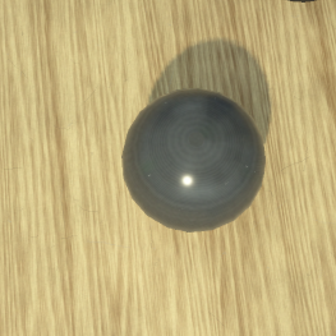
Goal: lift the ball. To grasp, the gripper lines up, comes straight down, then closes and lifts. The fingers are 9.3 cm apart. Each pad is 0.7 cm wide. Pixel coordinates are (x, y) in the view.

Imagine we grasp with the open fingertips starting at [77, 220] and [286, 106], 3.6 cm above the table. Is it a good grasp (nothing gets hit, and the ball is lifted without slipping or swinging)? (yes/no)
yes
